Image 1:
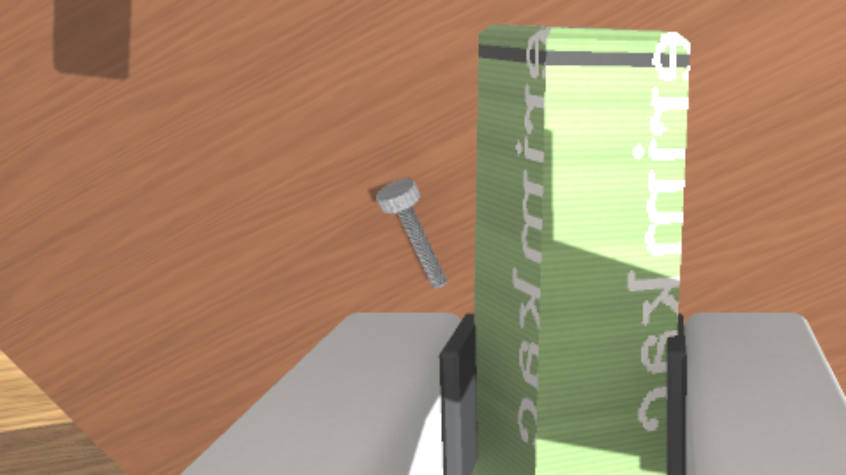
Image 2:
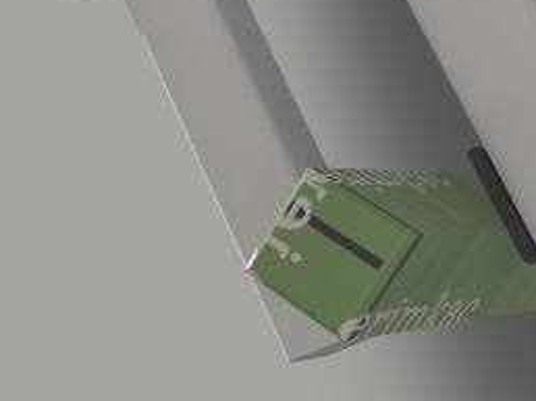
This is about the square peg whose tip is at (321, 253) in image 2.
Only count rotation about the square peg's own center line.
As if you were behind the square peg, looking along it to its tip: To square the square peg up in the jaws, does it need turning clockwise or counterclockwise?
Counterclockwise
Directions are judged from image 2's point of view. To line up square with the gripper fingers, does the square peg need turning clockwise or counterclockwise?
Clockwise
